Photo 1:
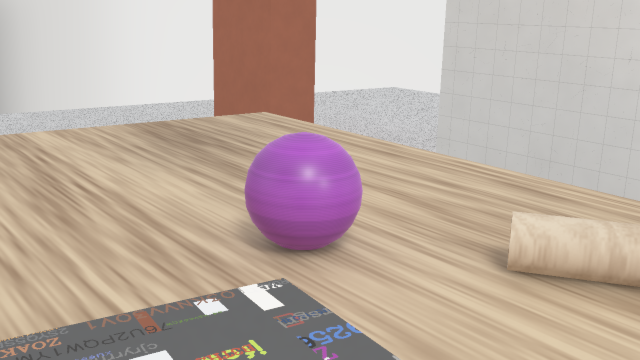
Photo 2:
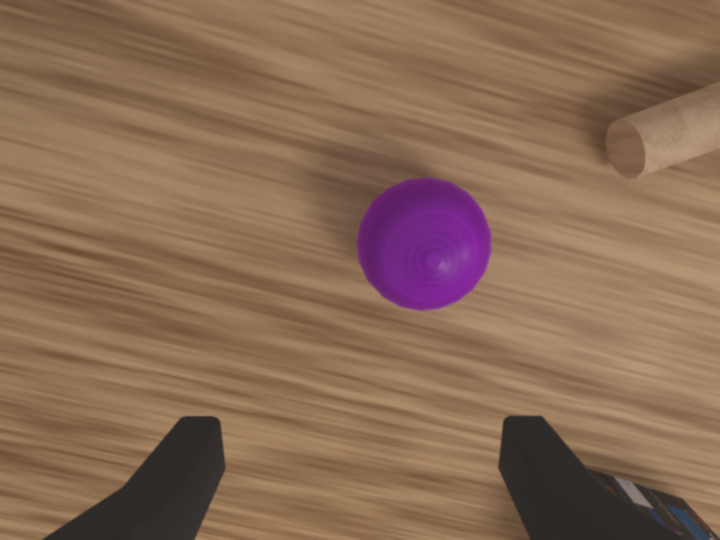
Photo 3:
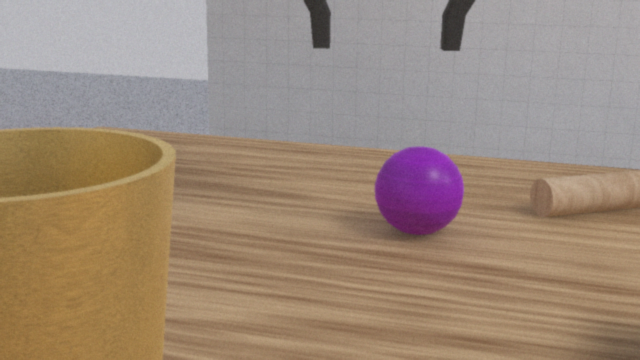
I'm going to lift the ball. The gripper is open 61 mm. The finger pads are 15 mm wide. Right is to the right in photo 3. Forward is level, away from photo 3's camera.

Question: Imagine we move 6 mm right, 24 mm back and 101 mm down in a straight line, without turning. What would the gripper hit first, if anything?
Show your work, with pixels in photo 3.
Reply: Path of the gripper's tip: [385, 48] to [393, 237]
Height above the table: 115 mm to 14 mm
Nothing is in the way.
Answer: Nothing
